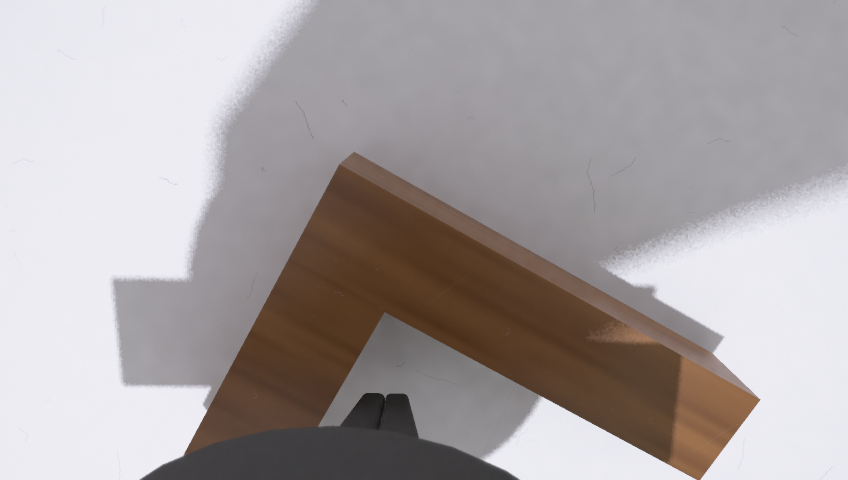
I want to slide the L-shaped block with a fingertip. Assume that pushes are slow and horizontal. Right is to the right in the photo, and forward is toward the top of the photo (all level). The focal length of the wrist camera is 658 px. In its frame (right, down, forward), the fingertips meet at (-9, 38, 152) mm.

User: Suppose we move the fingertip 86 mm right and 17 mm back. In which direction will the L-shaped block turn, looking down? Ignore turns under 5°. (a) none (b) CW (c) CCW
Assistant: a
